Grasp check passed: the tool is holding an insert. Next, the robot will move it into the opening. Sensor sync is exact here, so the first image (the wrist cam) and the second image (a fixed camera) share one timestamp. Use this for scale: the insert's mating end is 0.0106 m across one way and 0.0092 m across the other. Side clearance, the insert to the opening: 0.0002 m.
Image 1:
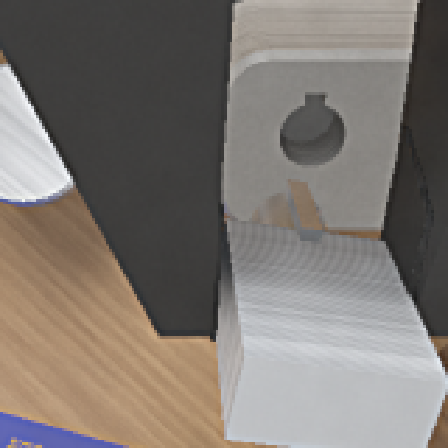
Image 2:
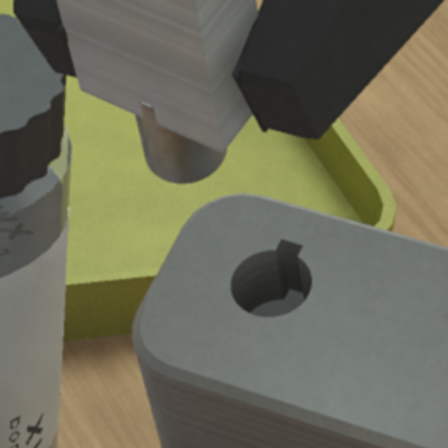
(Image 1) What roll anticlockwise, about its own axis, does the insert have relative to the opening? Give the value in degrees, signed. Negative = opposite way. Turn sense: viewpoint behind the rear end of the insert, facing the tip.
-9
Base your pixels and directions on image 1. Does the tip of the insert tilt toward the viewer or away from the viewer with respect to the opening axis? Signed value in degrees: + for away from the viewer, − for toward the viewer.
0
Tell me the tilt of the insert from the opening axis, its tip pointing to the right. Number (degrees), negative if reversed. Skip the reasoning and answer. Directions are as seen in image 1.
0
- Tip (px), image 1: (286, 224)
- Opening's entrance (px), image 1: (312, 136)
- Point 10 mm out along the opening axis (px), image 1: (321, 161)
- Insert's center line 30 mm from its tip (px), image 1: (320, 354)
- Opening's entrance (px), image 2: (271, 283)
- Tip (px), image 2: (186, 152)
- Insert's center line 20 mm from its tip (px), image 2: (162, 37)
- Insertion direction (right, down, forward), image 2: [0.25, 0.53, 0.81]
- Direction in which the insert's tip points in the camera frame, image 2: [0.24, 0.53, 0.81]
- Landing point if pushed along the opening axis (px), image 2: (213, 282)
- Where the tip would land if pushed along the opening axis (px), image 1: (267, 150)
